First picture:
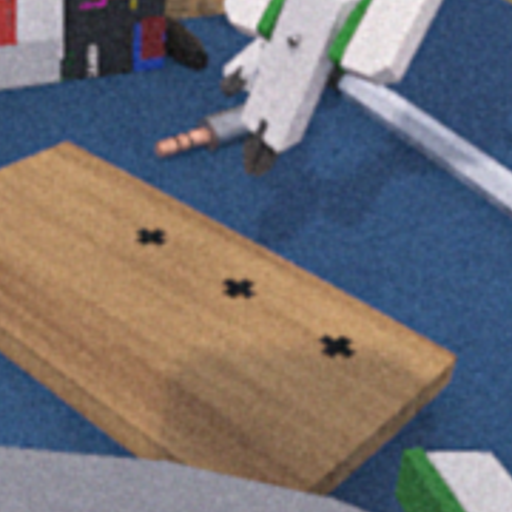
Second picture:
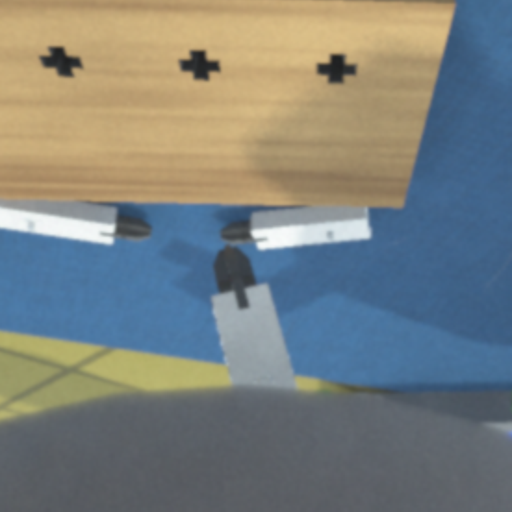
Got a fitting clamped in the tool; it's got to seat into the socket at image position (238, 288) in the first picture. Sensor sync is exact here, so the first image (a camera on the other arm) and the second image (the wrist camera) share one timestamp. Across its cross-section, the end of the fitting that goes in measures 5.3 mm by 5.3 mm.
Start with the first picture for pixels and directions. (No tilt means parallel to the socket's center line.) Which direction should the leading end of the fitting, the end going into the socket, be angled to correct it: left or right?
right
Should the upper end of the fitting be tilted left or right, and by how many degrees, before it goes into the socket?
Left, 13 degrees
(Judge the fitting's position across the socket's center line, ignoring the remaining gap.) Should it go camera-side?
No.
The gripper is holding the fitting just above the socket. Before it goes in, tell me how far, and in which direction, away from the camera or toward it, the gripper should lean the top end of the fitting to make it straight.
10 degrees, away from the camera
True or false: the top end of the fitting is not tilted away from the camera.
True
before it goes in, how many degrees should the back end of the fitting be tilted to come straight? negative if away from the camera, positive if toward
-10°
